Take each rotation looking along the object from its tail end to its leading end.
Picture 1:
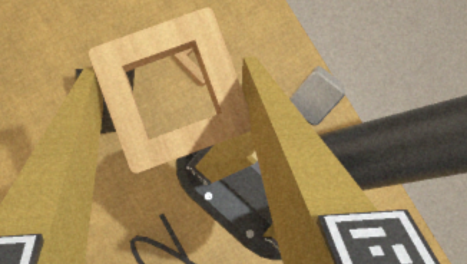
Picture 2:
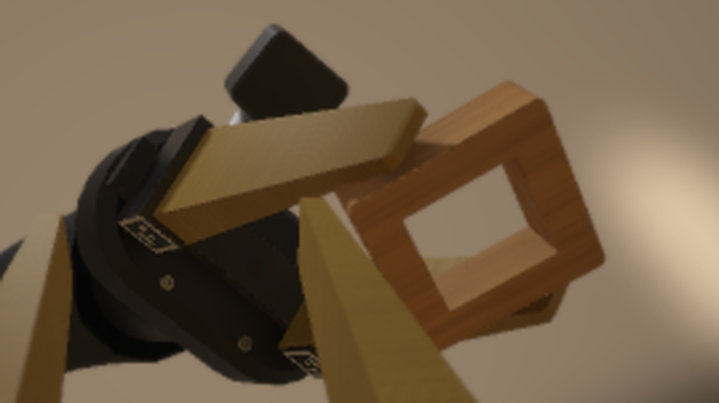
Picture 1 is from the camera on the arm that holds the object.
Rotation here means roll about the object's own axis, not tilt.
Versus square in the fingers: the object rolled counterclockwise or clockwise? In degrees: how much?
16° counterclockwise
